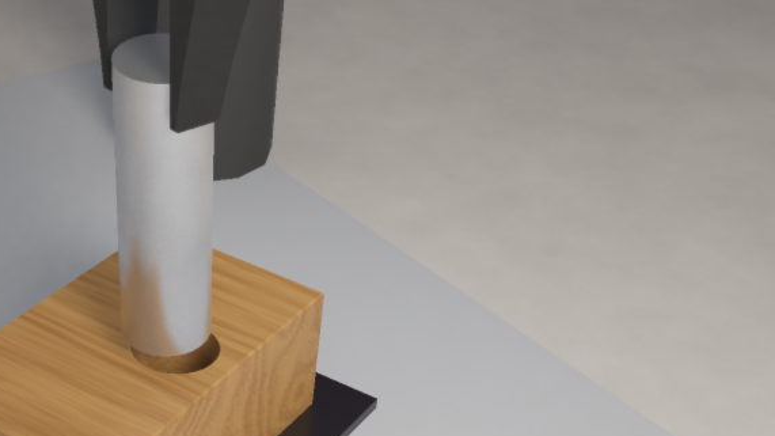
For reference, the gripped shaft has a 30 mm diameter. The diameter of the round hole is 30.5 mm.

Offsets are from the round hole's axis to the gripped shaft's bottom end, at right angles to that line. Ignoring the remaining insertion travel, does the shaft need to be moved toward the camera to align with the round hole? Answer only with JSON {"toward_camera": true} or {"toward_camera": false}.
{"toward_camera": false}
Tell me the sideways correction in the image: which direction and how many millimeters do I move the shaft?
Right, 3.3 mm
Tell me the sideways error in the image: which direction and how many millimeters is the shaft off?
Left, 3.3 mm
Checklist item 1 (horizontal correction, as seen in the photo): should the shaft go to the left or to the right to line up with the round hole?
Right
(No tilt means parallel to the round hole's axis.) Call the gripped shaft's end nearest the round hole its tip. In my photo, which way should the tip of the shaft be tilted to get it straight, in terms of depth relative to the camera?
Toward the camera
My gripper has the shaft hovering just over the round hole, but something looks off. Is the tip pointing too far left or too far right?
Too far right.
